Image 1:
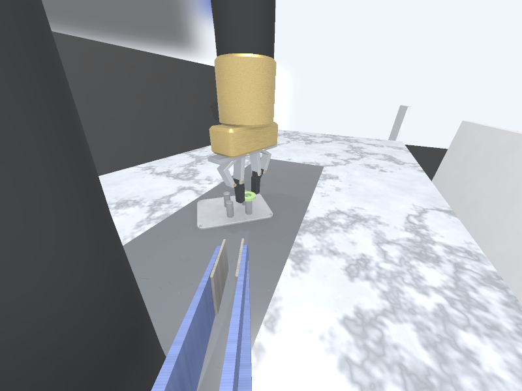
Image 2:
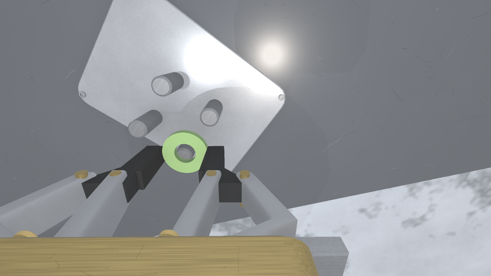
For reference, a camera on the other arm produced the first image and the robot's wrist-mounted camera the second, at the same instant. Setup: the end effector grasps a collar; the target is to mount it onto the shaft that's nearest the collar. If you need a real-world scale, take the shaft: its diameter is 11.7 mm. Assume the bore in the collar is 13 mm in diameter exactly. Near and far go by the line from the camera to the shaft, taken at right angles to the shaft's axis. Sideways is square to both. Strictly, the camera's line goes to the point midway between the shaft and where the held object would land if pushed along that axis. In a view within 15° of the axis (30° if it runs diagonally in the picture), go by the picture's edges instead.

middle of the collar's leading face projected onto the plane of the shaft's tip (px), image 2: x=186, y=150
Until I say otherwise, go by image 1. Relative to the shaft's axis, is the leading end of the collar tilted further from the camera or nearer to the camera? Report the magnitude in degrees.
0°
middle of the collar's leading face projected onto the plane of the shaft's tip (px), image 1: x=247, y=197
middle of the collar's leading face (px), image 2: x=186, y=150
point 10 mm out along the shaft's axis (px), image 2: x=178, y=164
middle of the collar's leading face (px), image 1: x=247, y=197
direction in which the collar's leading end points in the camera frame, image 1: [-0.02, 0.88, 0.47]
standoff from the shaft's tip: 0.1 mm
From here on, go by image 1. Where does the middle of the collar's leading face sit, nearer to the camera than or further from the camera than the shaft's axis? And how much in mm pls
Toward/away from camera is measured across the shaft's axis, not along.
further, 5.2 mm
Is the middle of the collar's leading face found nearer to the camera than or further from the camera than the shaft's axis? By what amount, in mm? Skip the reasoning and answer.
further, 5.2 mm
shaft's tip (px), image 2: x=183, y=156
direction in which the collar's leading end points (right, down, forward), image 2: [-0.02, -0.37, 0.93]
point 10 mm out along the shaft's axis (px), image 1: x=248, y=193
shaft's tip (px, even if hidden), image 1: x=248, y=199
